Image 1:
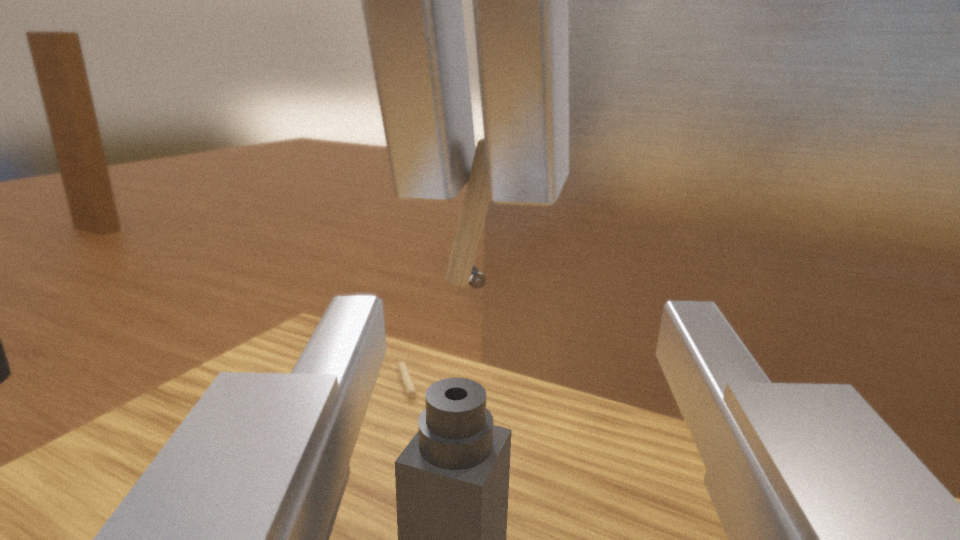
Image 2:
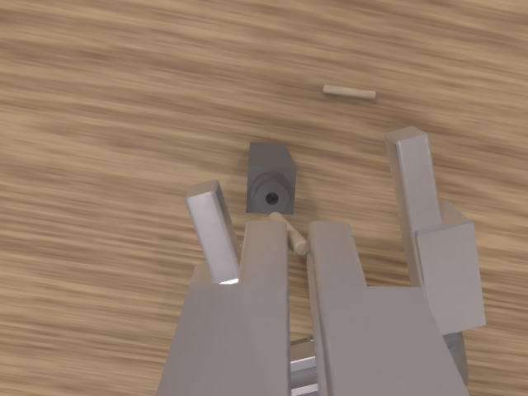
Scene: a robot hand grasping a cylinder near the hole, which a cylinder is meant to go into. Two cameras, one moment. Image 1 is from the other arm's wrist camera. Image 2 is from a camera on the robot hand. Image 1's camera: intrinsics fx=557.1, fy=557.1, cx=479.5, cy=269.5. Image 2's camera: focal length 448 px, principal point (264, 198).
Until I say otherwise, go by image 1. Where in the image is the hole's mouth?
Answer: (456, 393)
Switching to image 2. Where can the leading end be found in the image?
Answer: (274, 218)
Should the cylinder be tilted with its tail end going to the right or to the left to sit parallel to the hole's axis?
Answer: left
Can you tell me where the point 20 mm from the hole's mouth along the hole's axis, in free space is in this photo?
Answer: (273, 210)
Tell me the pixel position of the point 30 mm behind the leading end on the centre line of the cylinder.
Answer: (298, 244)
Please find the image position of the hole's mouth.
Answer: (272, 198)
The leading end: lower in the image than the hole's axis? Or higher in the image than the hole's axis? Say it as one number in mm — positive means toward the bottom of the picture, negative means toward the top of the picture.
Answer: -0.1
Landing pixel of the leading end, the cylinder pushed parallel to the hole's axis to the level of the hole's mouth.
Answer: (271, 198)
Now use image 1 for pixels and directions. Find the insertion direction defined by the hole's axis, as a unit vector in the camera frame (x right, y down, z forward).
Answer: [-0.02, 0.93, 0.36]
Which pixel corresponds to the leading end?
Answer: (456, 283)
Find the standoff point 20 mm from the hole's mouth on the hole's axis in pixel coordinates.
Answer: (456, 323)
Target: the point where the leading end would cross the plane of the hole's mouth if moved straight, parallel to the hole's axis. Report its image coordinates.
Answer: (455, 393)
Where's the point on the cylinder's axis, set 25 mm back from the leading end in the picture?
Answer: (480, 183)
